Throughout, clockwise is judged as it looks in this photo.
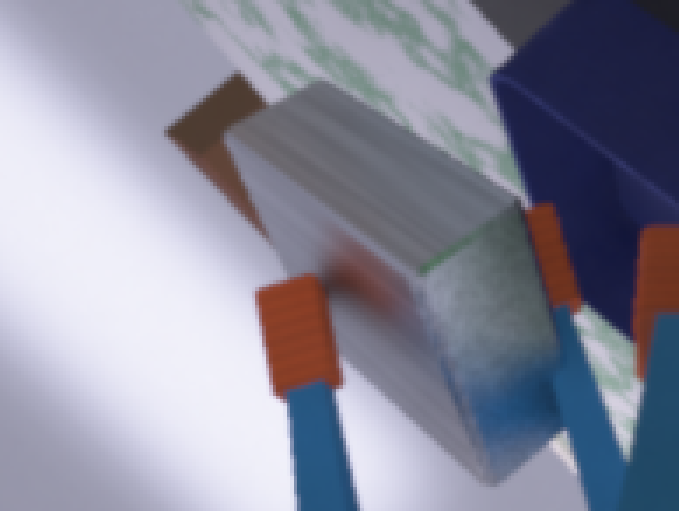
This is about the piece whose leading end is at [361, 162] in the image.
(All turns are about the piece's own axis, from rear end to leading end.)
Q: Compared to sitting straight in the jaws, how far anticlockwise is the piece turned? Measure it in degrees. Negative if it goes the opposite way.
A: 28.4
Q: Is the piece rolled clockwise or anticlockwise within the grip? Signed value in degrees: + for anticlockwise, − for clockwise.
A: 28.4
